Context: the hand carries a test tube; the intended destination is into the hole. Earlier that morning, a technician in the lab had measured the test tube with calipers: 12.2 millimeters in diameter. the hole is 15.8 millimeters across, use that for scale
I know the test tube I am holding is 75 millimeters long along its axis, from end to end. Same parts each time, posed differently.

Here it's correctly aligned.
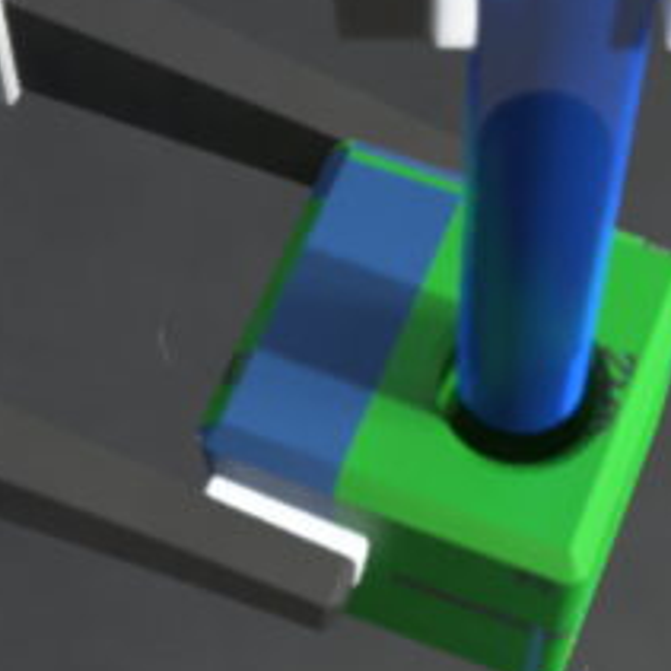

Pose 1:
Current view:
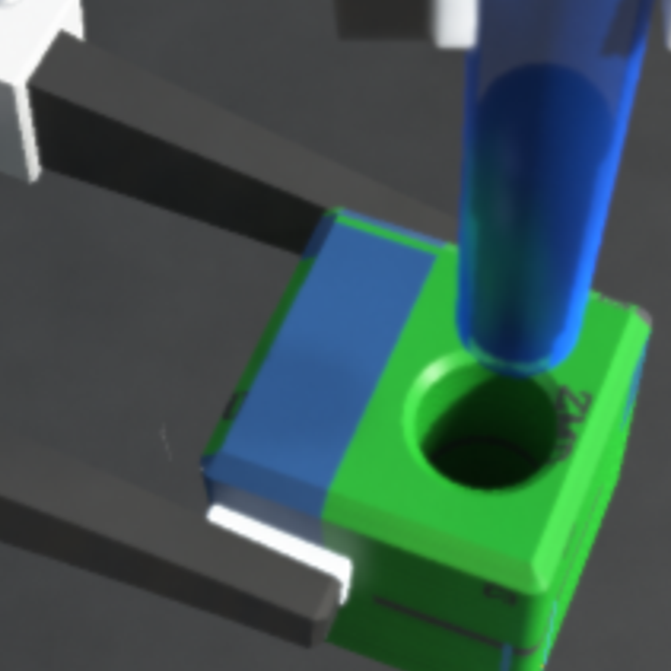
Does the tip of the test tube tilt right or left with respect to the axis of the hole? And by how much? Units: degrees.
1° left
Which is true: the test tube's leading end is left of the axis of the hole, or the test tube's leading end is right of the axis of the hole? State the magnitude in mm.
2.3 mm right
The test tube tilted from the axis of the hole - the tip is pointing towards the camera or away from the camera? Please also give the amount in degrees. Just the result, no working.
10° away
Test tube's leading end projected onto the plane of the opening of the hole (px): (507, 428)
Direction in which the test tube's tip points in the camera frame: [0.02, 0.27, 0.96]
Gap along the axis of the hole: 22.7 mm

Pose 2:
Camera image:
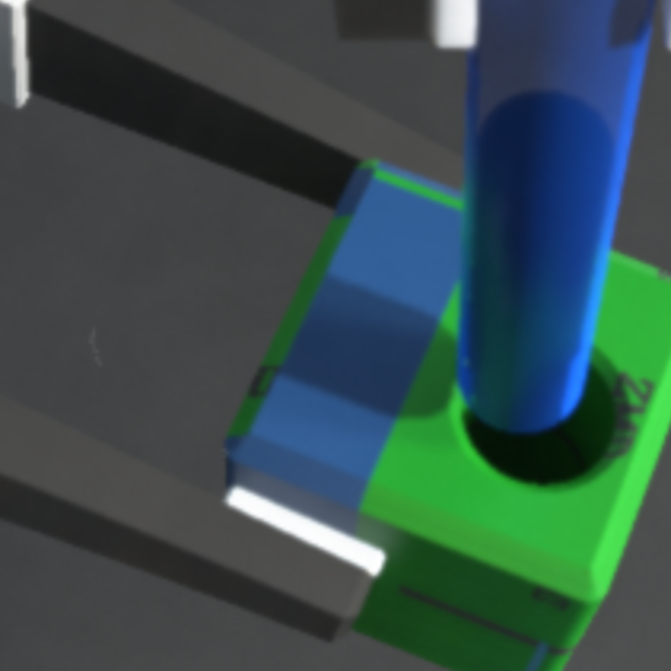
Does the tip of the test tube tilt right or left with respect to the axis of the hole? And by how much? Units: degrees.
4° right
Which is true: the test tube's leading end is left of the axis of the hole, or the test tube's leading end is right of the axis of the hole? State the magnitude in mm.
2.9 mm left
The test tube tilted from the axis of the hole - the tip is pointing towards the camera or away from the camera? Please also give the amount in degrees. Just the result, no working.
2° away
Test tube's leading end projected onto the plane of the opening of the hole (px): (511, 406)
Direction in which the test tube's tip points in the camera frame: [0.02, 0.36, 0.93]
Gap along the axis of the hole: 6.7 mm

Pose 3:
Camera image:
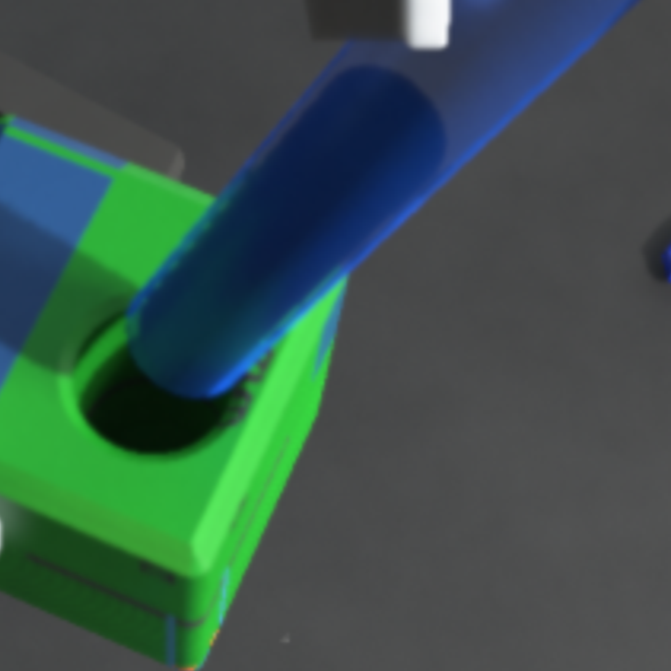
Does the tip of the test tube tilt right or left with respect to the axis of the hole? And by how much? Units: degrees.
20° left
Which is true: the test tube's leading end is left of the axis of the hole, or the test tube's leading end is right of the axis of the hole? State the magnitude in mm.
2.9 mm right
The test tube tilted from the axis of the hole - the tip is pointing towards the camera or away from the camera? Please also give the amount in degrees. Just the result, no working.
0°
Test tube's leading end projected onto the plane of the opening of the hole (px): (183, 367)
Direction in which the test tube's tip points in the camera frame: [-0.44, 0.31, 0.84]
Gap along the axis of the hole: 6.8 mm

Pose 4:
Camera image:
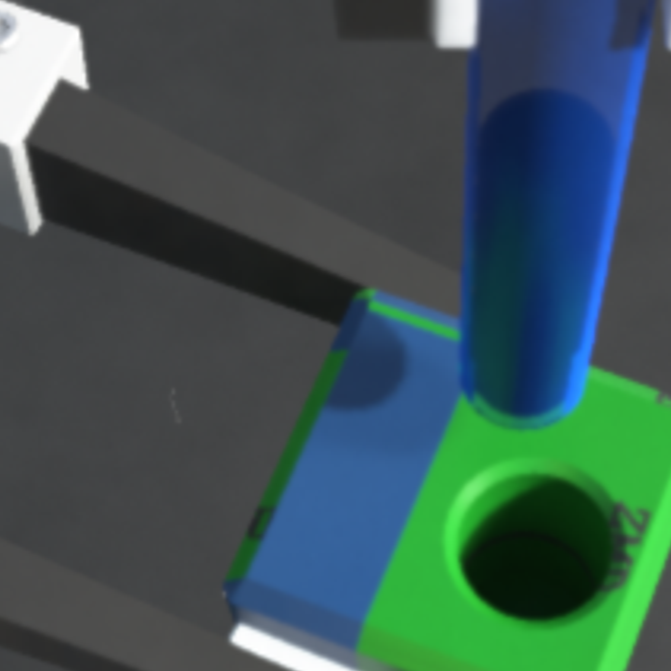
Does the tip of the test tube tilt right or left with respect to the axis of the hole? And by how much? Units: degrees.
0°
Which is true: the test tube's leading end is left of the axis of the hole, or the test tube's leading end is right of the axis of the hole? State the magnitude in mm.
3.6 mm left
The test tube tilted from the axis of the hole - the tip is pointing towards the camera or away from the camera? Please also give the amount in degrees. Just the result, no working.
0°
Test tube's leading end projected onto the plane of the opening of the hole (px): (515, 424)
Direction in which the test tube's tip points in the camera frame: [0.02, 0.35, 0.93]
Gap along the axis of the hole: 12.0 mm

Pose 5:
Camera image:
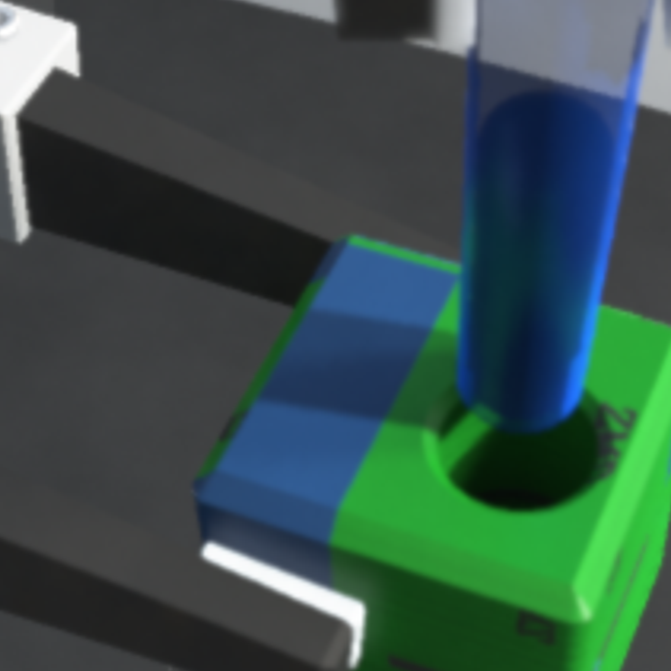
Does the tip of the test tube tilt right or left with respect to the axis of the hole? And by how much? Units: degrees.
1° left
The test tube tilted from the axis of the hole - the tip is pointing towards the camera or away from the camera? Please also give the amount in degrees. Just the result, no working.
15° away
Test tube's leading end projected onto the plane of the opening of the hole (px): (518, 399)
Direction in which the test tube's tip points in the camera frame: [0.02, 0.36, 0.93]
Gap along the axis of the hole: 3.2 mm

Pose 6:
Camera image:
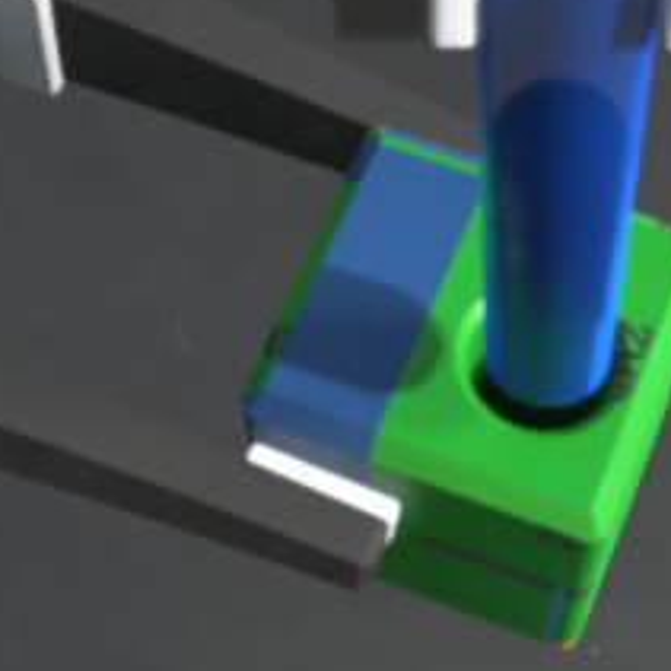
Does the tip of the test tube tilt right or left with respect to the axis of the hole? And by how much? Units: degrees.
2° right
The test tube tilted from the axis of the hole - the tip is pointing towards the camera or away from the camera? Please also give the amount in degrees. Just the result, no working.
3° away
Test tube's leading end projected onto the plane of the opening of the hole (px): (540, 398)
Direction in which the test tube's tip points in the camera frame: [0.06, 0.32, 0.95]
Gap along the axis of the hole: 11.0 mm
